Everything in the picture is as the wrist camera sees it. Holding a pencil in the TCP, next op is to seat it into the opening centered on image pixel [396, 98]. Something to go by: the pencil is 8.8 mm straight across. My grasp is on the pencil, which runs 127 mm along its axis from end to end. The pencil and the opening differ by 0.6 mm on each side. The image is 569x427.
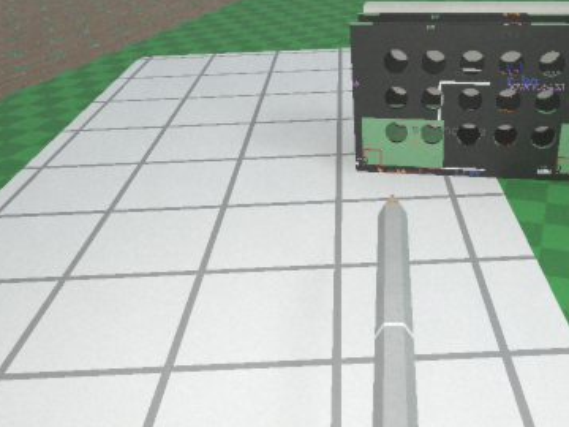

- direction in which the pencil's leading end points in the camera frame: [0.04, -0.50, 0.87]

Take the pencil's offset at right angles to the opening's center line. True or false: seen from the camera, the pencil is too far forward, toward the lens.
False

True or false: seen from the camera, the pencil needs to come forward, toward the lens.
True
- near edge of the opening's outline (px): (399, 87)
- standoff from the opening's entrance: 76 mm
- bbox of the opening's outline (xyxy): [384, 86, 407, 109]
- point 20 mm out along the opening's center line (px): (389, 114)

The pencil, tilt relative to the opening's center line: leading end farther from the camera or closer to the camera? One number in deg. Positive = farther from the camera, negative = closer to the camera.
3

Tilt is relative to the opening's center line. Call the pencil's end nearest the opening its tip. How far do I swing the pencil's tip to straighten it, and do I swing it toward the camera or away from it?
3°, toward the camera
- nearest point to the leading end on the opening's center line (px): (364, 177)
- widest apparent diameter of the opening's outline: 23 px
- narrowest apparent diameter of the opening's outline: 22 px
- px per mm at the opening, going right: 2.4
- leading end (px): (392, 195)
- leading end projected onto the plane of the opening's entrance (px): (416, 112)
